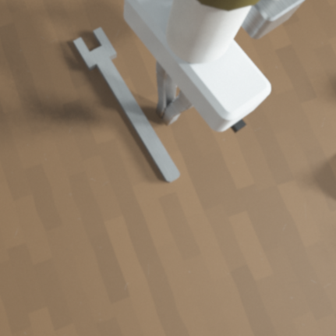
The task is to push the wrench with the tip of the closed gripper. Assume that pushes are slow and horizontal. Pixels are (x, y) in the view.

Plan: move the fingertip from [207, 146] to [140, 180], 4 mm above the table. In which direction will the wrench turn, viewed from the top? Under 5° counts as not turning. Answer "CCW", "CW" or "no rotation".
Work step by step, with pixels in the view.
In the view, it goes mostly left.
The center of mass is at [125, 98].
The push's line passes below the center of mass.
Pushing left, below the center of mass, turns it clockwise.
Answer: CW
